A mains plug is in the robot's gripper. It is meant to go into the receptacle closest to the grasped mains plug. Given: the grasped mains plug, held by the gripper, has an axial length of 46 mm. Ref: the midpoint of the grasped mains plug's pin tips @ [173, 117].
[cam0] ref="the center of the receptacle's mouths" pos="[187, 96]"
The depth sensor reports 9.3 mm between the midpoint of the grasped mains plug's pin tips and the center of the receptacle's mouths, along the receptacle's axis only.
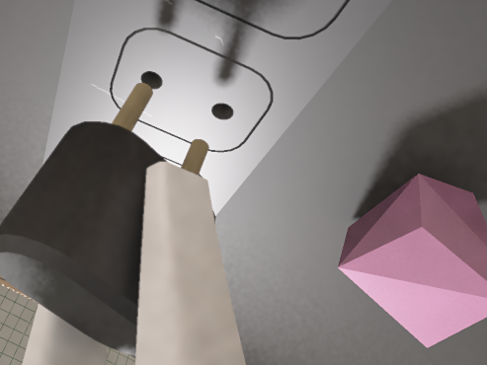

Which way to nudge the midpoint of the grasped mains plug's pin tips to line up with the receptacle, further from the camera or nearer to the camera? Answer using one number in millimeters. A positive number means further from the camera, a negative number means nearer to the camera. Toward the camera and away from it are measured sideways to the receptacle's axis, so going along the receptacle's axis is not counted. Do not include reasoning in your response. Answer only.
+1
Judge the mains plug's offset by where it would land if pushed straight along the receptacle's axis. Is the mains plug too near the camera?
Yes
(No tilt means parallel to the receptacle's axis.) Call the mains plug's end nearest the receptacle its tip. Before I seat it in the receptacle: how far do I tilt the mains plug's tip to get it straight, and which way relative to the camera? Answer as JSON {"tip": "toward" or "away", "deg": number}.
{"tip": "away", "deg": 3}
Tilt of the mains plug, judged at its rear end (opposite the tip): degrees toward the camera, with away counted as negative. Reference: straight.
-3°
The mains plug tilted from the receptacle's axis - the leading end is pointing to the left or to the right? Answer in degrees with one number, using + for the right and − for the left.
+5
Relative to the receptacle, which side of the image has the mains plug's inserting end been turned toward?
Right
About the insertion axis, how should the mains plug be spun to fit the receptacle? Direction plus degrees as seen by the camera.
CCW 25°
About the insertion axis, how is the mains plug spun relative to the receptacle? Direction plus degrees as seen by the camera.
CW 25°
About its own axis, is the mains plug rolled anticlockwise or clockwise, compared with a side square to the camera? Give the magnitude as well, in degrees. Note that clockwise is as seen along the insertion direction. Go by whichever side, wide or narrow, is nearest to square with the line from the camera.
clockwise, 26 degrees
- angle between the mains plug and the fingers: 22 degrees
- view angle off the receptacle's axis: 41 degrees
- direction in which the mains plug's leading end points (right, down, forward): [0.33, -0.68, 0.66]
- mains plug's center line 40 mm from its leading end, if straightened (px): [115, 275]
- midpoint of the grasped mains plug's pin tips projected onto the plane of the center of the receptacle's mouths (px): [182, 92]
